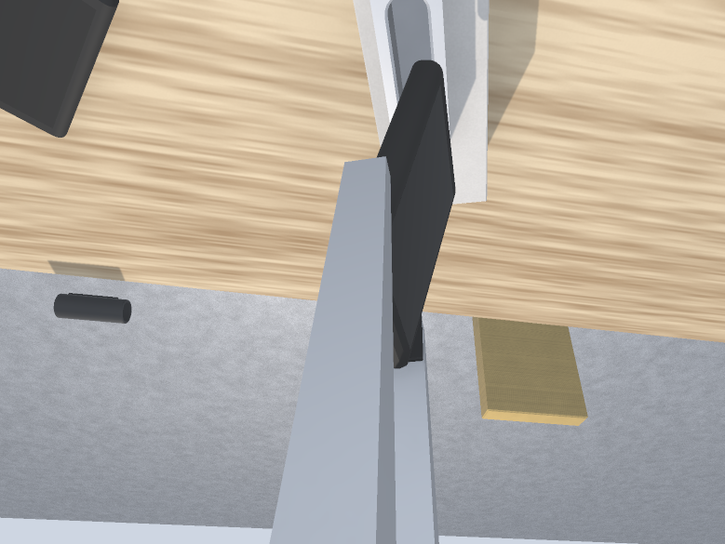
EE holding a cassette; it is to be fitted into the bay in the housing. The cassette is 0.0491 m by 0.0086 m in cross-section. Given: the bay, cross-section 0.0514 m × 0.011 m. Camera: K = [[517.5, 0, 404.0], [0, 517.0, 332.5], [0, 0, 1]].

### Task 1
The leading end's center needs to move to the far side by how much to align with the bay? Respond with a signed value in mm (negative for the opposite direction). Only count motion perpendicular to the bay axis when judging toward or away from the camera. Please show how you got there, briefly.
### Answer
Leading end at [437, 134], bay at [415, 88]
Gap along the axis ≈ 12.7 mm
Pushed straight in, it lands at [435, 110]
Its miss has a component of 23.0 px to the far side
Scale that way ≈ 3.02 px/mm
Offset = 23.0 / 3.02 = 7.6 mm
=> -7.6
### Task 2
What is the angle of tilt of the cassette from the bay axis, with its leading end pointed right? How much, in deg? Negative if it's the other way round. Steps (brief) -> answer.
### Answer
Leading end at [437, 134]
50 mm back along its center line: [394, 265]
If it were straight, that would be at [444, 257]
The difference has a component of 50.8 px left
At about 3.97 px/mm, that's 50.8 / 3.97 = 12.8 mm
Its back end leans asin(12.8 / 50) = 15° that way, so its leading end points right
=> +15
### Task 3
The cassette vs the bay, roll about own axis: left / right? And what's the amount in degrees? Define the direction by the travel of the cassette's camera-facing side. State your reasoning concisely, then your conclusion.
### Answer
Across its leading end, its midline runs from [427, 134] to [446, 134]
Matched to the bay, that would run from [427, 134] to [446, 135]
So it's rolled about 2° left
=> 2 degrees left
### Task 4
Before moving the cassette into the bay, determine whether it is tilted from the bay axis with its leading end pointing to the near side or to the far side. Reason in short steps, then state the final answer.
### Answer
If it were straight, the cassette would be seen about 35° from end-on
It's seen about 41° from end-on
Its back end leans 41 - 35 = 6° to the far side, so its leading end points to the near side
=> near side
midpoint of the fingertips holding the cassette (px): [392, 257]
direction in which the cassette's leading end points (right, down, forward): [0.25, -0.85, 0.46]
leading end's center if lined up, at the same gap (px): [416, 112]
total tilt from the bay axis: 16 degrees
